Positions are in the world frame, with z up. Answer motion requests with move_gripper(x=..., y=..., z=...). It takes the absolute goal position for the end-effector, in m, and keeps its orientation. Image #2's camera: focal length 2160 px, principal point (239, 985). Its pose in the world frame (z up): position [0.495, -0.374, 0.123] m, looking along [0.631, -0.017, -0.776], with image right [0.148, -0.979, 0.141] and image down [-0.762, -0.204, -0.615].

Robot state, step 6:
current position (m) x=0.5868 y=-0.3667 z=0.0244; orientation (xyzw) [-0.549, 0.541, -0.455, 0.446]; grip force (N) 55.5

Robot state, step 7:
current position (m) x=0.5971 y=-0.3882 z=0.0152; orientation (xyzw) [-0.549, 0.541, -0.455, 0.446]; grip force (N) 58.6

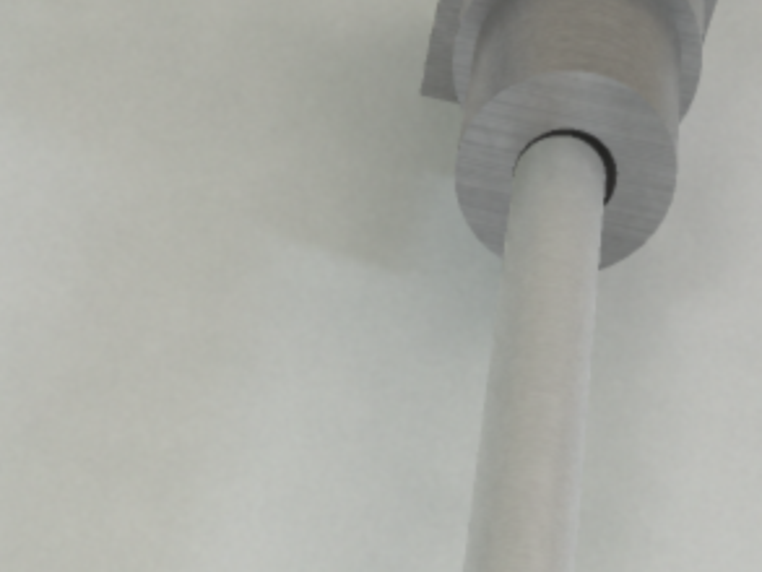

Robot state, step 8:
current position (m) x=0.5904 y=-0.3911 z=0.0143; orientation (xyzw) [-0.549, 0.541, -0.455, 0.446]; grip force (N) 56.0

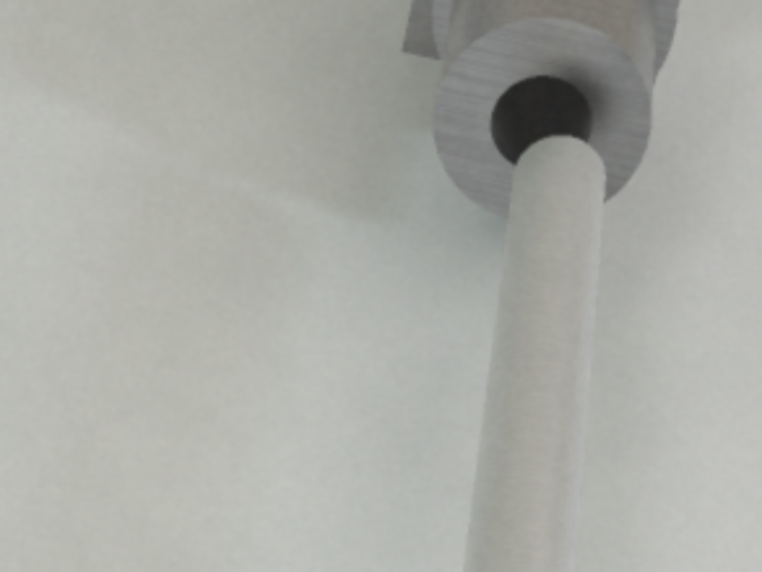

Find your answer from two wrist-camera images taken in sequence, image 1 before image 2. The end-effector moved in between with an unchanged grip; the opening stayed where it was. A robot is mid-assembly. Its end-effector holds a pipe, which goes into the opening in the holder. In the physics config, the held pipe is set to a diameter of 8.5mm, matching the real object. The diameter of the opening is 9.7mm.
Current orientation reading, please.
[-0.549, 0.541, -0.455, 0.446]
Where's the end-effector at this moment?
x=0.5904 y=-0.3911 z=0.0143
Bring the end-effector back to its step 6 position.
move_gripper(x=0.5868, y=-0.3667, z=0.0244)
